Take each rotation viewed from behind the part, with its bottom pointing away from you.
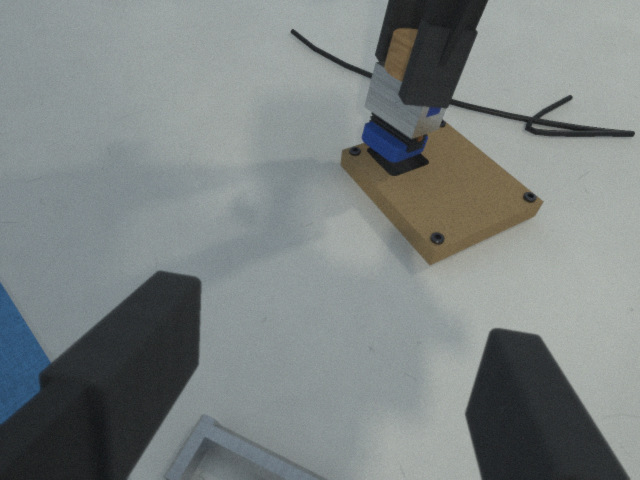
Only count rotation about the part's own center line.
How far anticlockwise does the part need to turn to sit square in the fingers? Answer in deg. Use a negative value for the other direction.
-31
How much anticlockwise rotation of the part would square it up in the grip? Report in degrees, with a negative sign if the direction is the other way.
-31
